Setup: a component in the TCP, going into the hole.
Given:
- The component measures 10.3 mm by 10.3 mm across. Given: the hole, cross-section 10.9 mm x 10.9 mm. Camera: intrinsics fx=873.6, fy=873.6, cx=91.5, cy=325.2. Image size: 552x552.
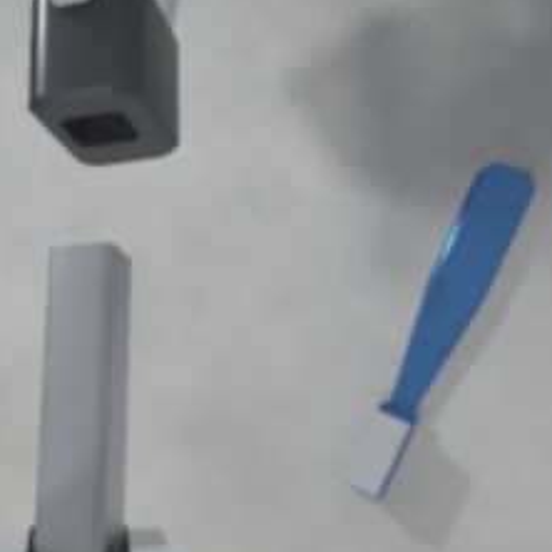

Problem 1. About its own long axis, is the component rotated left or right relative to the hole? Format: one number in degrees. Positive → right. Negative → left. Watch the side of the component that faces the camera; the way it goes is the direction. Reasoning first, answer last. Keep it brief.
Across its tip, its midline runs from (59, 258) to (124, 252)
Matched to the hole, that would run from (59, 258) to (124, 252)
So it's rolled about 0°
=> 0
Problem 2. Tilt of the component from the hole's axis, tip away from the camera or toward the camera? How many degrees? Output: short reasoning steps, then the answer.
If it were straight, the component would be seen about 72° from end-on
It's seen about 72° from end-on
Its rear end leans 72 - 72 = 0°
=> 0 degrees
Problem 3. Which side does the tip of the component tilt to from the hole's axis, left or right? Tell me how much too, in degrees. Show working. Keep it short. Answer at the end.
Tip at (91, 255)
30 mm back along its center line: (82, 459)
If it were straight, that would be at (87, 459)
The difference has a component of 5.0 px left
At about 7.16 px/mm, that's 5.0 / 7.16 = 0.7 mm
Its rear end leans asin(0.7 / 30) = 1° that way, so its tip points right
=> right, 1 degree
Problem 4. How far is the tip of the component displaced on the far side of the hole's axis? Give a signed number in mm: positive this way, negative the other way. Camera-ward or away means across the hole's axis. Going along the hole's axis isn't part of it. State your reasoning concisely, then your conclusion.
Tip at (91, 255), hole at (100, 130)
Gap along the axis ≈ 22.0 mm
Pushed straight in, it lands at (93, 118)
Its miss has a component of 11.5 px toward the camera
Scale that way ≈ 2.93 px/mm
Offset = 11.5 / 2.93 = 3.9 mm
=> -3.9
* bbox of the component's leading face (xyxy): [45, 241, 135, 268]
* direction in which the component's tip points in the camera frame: [0.04, -0.97, 0.24]
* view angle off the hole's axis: 64 degrees
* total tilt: 1 degree
